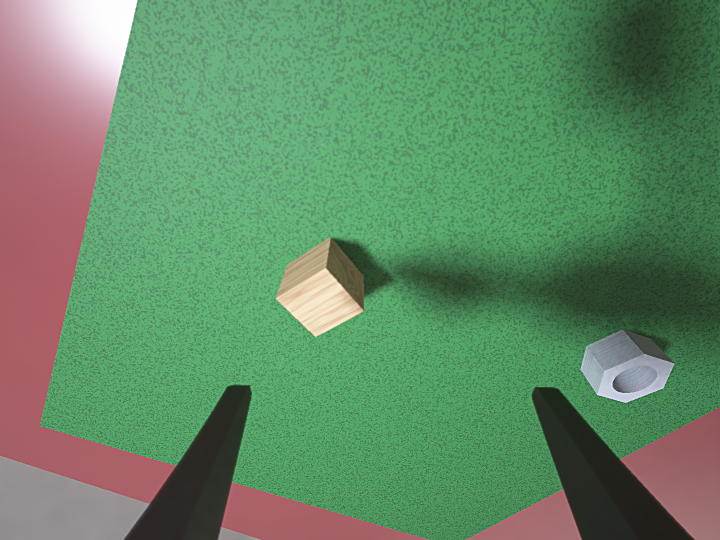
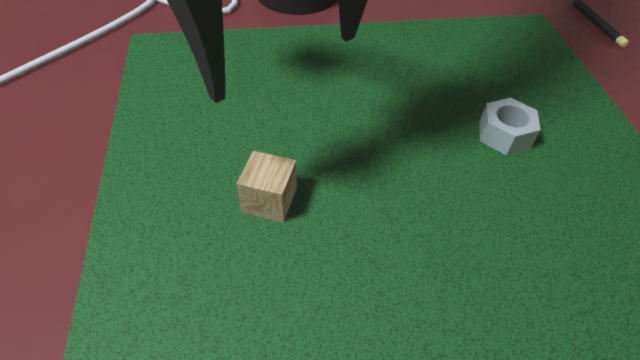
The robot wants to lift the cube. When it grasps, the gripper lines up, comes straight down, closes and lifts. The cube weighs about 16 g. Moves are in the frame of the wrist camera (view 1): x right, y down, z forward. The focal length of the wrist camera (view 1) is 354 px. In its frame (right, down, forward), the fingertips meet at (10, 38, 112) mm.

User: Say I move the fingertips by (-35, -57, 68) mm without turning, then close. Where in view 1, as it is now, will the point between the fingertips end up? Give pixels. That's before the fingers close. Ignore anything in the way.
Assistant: (310, 231)

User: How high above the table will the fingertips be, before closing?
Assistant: 2 mm

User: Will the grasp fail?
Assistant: Yes
